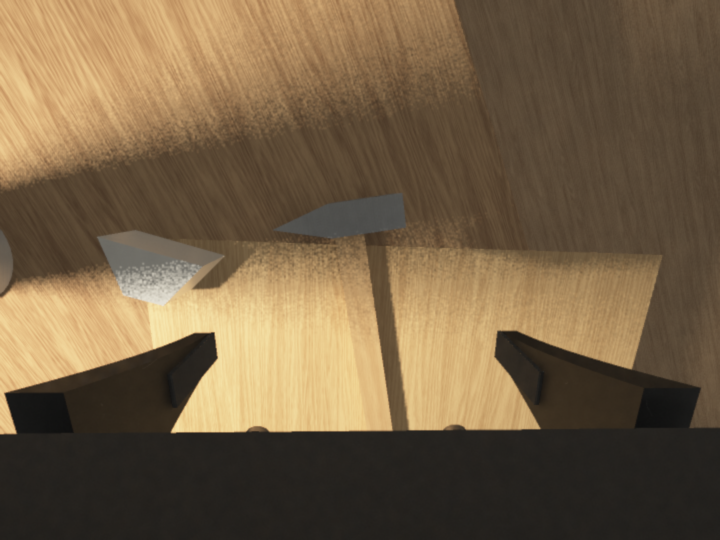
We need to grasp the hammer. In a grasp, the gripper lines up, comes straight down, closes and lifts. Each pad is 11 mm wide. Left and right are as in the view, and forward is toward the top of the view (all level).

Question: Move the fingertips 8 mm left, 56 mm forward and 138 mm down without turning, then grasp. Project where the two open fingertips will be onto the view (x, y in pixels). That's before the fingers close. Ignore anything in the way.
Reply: (275, 190) and (414, 190)

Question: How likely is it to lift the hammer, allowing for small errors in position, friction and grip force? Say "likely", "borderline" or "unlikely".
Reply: unlikely

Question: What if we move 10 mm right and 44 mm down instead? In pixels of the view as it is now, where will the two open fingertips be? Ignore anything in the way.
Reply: (273, 304) and (477, 303)

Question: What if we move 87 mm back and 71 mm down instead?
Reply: (277, 415) and (435, 414)
